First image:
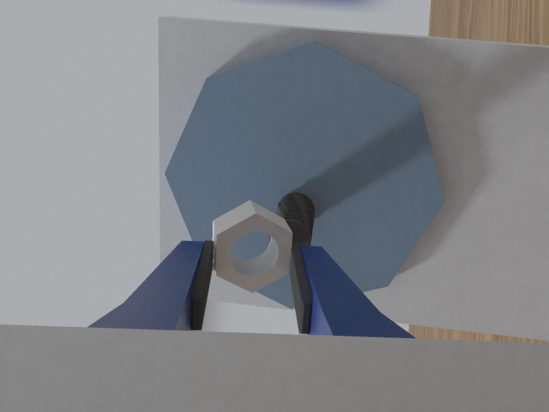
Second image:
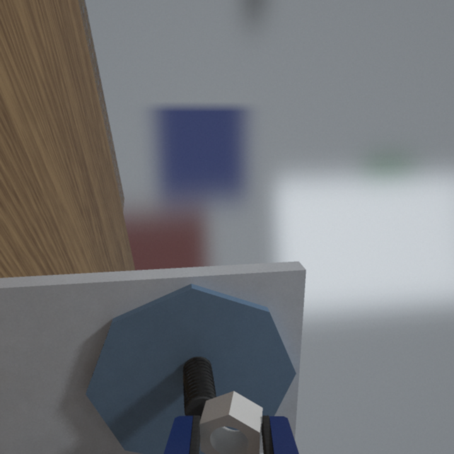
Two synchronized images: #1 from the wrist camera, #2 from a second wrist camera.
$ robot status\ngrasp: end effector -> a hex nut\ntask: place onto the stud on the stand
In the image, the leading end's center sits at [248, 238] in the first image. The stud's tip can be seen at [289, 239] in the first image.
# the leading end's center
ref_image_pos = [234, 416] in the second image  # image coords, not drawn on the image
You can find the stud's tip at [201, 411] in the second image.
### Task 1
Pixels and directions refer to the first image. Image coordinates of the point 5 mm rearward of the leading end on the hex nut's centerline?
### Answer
[251, 247]
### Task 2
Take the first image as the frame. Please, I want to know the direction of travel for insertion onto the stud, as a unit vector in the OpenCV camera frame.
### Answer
[0.11, -0.35, 0.93]
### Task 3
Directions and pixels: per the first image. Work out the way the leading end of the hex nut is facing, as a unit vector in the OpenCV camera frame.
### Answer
[-0.20, -0.34, 0.92]
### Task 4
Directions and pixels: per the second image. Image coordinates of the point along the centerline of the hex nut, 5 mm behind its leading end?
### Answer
[231, 430]
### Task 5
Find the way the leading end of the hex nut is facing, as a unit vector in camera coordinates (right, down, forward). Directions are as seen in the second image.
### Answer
[0.17, -0.32, 0.93]
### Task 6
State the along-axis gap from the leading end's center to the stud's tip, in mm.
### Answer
2.6 mm
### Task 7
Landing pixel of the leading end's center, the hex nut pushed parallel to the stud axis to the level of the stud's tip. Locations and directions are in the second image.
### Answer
[232, 409]
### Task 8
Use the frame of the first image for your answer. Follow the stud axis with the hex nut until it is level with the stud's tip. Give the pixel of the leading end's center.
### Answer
[249, 233]
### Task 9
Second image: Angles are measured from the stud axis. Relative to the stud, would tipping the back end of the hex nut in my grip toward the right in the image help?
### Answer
Yes
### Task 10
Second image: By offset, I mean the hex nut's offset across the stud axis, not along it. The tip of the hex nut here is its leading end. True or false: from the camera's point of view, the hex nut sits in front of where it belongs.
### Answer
False
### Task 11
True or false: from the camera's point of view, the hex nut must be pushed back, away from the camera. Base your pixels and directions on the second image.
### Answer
False
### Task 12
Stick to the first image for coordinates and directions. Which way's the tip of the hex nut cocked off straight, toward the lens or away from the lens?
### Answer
Away
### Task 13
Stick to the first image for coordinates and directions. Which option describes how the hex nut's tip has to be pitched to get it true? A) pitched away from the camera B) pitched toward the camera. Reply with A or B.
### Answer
B
